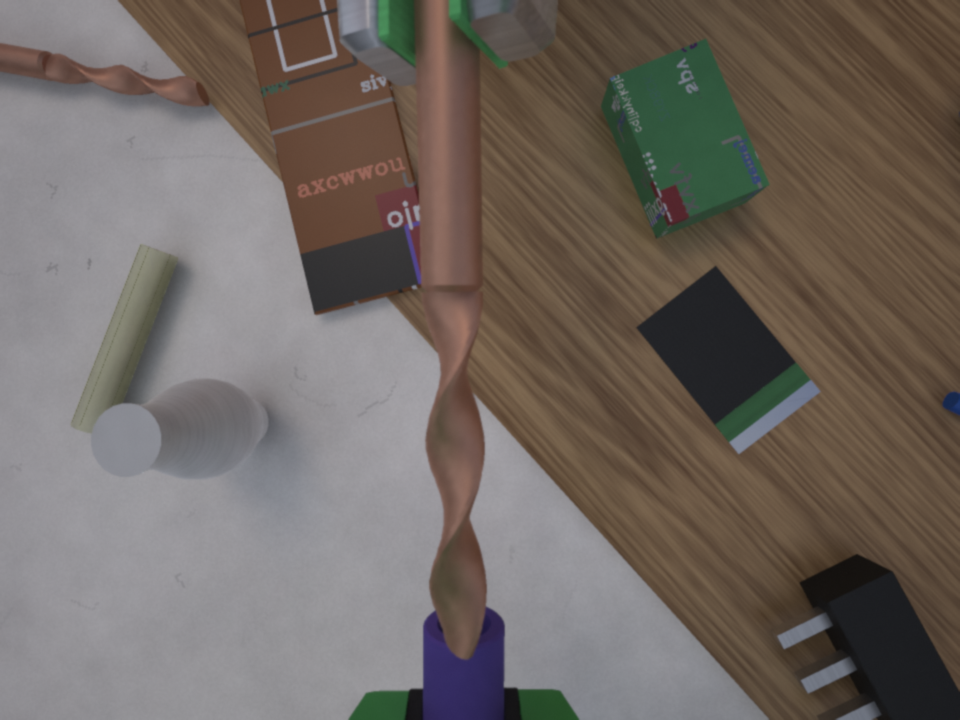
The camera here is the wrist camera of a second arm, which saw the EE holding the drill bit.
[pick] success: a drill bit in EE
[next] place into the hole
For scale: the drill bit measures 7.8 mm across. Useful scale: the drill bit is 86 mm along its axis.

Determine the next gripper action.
Tilt the drill bit's rear end 2 deg farther from the camera, pivoting on its leading end. Shift the drill bit 0.7 mm right and 8.6 mm farther from the camera. Then slide it straight in.
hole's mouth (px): (464, 622)
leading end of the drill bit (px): (459, 641)
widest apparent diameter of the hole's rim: 54 px
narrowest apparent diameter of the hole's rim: 30 px
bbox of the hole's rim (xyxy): [437, 608, 490, 638]
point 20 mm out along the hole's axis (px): (464, 494)
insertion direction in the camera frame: [-0.01, 1.00, 0.07]
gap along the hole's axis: 2.4 mm
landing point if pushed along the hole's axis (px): (458, 658)
